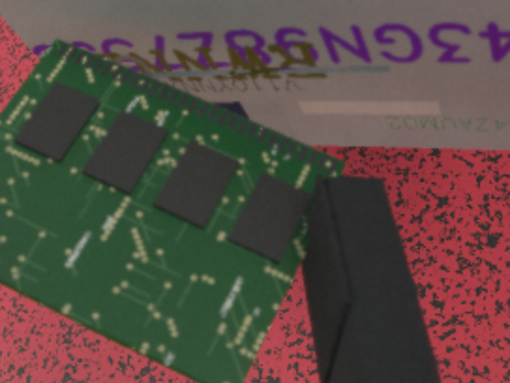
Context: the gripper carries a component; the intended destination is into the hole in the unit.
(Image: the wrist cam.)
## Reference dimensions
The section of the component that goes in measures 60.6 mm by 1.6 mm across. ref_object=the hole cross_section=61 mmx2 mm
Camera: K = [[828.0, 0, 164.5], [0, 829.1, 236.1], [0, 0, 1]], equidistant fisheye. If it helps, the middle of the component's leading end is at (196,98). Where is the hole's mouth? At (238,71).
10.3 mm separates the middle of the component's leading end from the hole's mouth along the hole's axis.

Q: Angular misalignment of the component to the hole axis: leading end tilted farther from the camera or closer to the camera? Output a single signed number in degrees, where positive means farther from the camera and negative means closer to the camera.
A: 4
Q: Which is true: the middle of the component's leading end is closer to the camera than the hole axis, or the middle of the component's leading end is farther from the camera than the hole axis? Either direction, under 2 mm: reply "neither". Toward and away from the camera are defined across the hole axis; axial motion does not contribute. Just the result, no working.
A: Closer
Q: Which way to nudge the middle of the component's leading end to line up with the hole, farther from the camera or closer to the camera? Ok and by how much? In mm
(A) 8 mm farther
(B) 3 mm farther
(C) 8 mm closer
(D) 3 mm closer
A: B
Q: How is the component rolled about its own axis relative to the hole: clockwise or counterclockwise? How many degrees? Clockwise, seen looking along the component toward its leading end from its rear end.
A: Clockwise, 26 degrees
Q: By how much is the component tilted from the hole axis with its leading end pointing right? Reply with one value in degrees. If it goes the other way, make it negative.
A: 12
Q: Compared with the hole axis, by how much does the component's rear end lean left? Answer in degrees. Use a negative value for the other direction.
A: 12
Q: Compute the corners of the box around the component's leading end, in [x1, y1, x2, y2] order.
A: [61, 39, 342, 164]
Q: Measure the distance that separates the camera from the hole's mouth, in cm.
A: 16.4 cm
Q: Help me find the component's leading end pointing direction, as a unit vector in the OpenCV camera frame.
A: [0.45, -0.79, 0.42]
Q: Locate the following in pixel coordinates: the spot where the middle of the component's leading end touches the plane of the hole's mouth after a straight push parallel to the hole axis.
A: (209,54)
